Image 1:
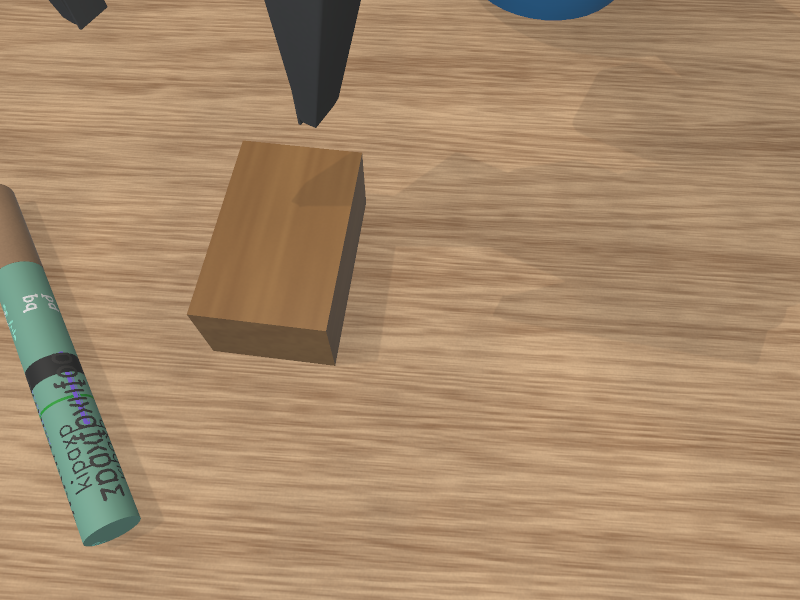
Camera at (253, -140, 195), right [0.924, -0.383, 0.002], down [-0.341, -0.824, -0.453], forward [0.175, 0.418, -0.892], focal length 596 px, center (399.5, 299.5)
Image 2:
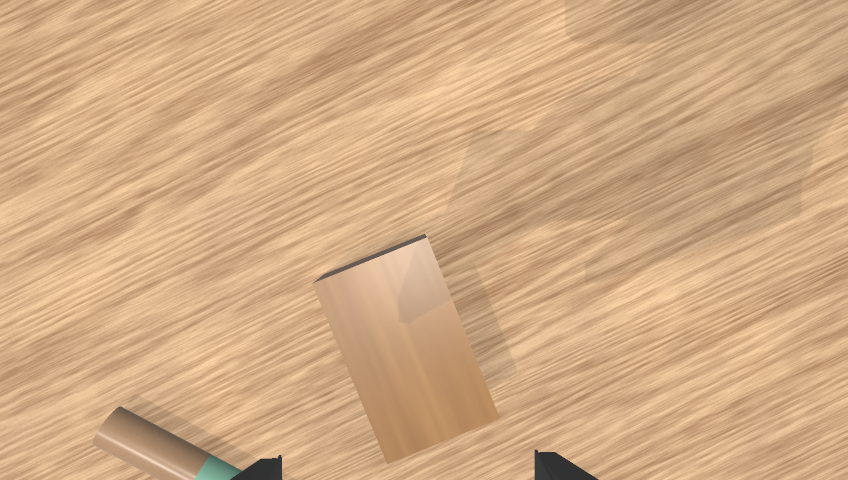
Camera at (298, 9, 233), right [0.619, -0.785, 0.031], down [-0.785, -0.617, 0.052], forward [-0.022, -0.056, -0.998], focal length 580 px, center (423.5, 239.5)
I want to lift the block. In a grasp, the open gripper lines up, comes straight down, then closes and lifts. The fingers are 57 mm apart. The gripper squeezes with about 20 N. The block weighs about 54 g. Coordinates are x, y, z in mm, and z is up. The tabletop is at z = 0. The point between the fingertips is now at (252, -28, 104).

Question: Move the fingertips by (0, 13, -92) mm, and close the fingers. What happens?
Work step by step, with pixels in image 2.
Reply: Open fingertips: (308, 343) and (457, 341)
Their height above the table: 12 mm
Way in: a finger hits the block at (461, 363).
Answer: A finger hits the block on the way in.

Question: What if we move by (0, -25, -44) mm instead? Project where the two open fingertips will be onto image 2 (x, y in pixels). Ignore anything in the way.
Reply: (378, 456) and (565, 452)

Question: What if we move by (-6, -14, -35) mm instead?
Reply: (334, 463) and (532, 459)

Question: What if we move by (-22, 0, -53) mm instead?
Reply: (275, 451) and (454, 447)

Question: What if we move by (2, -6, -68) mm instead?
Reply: (343, 389) and (508, 386)
